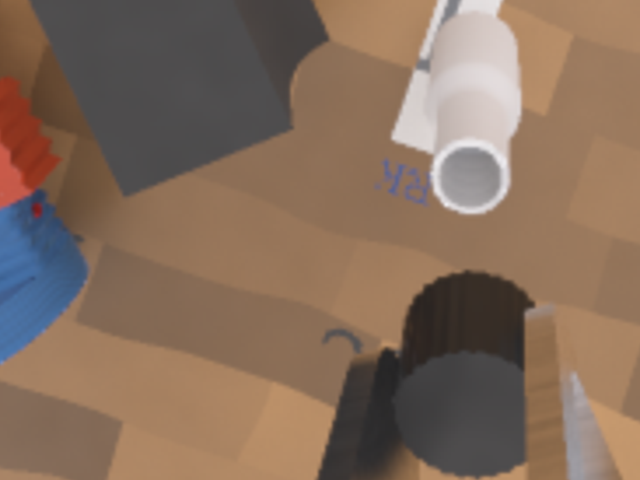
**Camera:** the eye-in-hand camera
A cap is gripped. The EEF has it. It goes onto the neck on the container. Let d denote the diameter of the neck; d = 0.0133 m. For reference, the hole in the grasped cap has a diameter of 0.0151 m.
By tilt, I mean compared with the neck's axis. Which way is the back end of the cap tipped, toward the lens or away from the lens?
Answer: Away from the lens

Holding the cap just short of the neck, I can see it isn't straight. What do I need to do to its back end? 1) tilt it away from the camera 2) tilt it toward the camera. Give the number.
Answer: 2

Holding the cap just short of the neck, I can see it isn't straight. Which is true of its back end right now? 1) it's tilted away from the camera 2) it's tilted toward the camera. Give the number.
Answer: 1

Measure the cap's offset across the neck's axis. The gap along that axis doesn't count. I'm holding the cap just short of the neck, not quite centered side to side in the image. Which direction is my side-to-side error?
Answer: Rightward.

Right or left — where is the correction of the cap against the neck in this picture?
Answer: Left

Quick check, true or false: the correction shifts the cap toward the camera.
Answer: True

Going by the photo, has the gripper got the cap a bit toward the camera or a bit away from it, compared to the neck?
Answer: A bit away from the camera, 4 mm.

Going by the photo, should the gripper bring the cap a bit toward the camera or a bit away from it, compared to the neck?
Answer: A bit toward the camera, 4 mm.
